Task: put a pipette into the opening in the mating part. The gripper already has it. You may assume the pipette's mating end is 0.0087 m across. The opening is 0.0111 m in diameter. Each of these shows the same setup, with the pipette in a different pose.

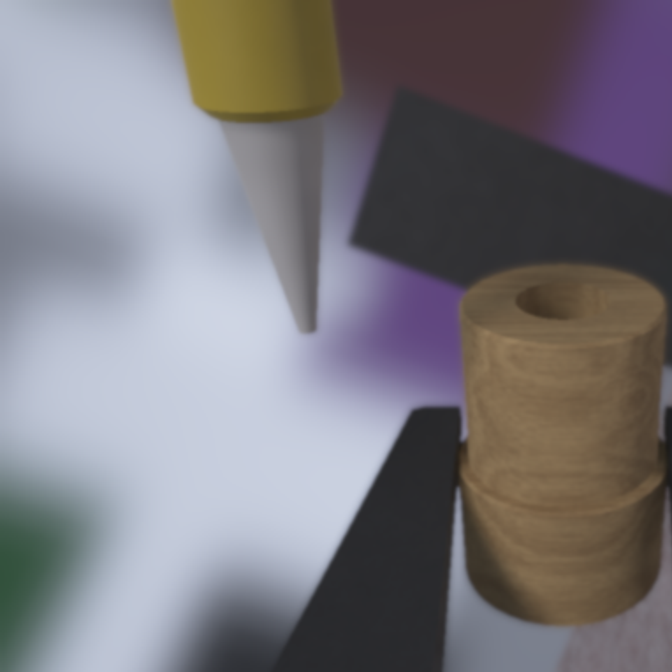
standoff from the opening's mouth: 5.3 mm

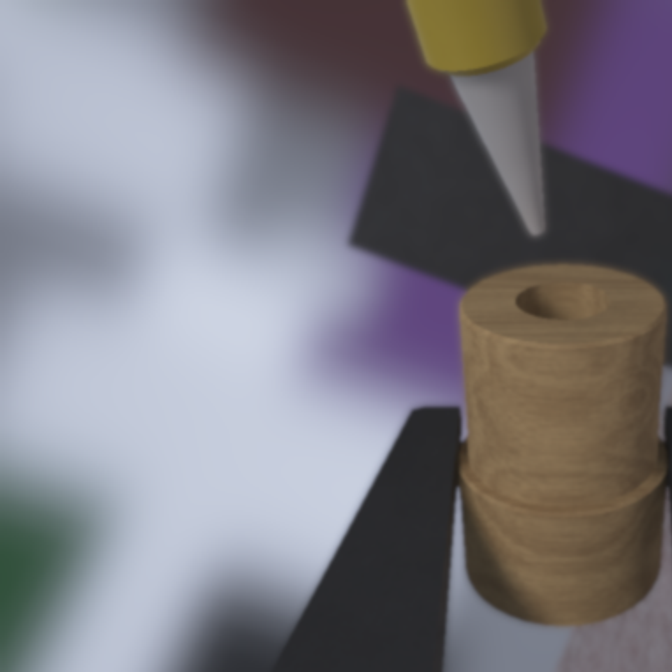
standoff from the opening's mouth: 8.6 mm

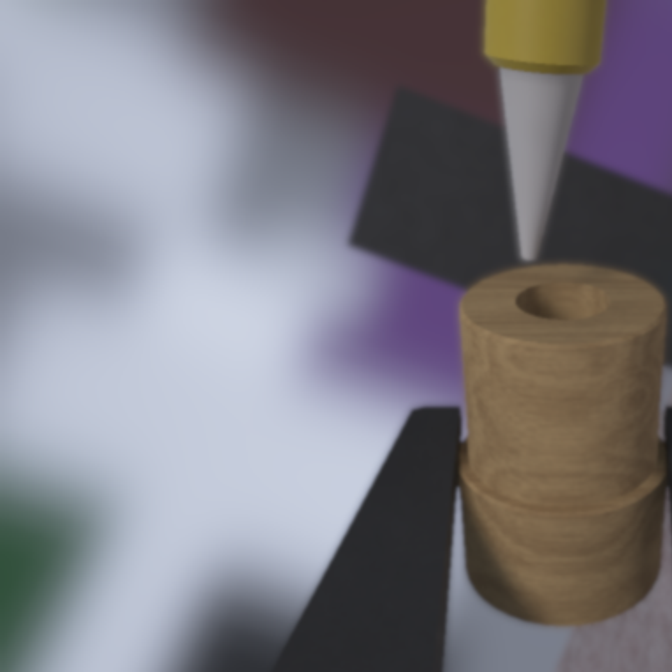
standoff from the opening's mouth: 5.6 mm

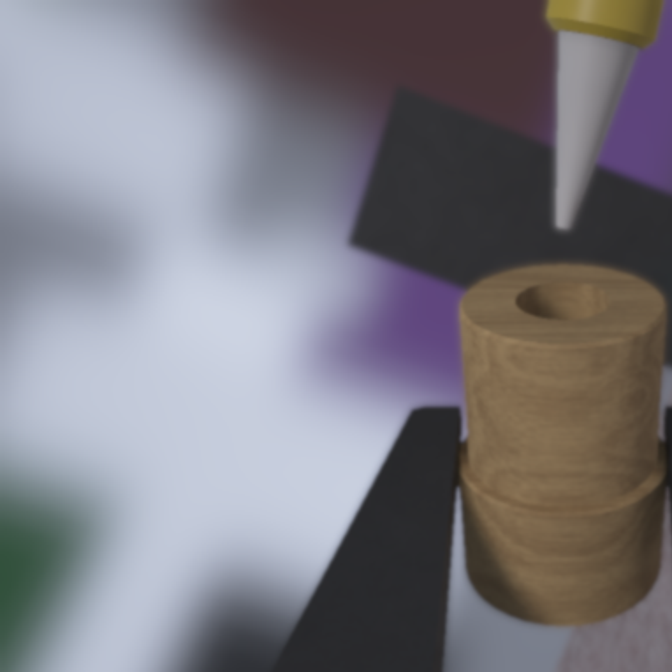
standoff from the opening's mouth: 8.1 mm

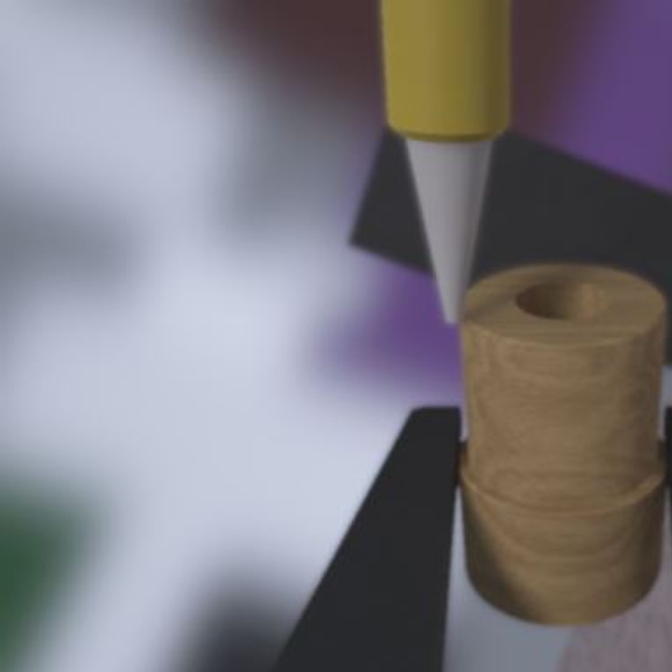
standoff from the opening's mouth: 0.2 mm

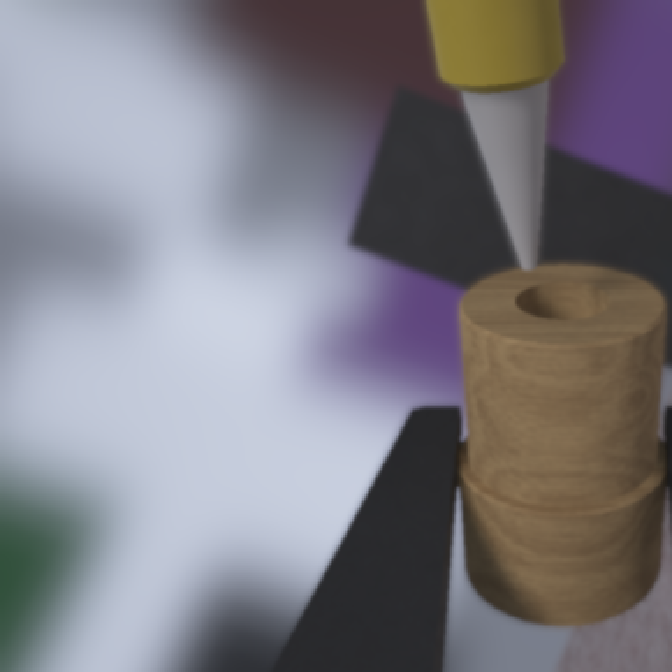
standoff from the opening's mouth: 6.0 mm

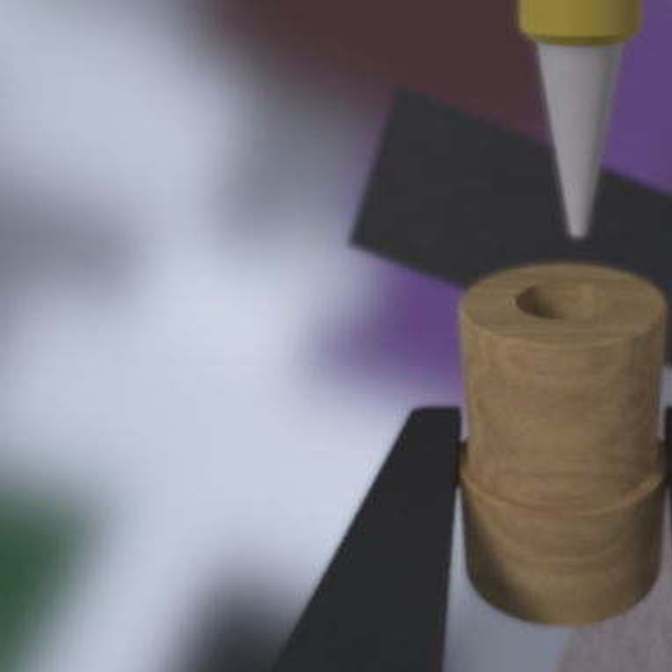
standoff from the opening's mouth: 8.3 mm
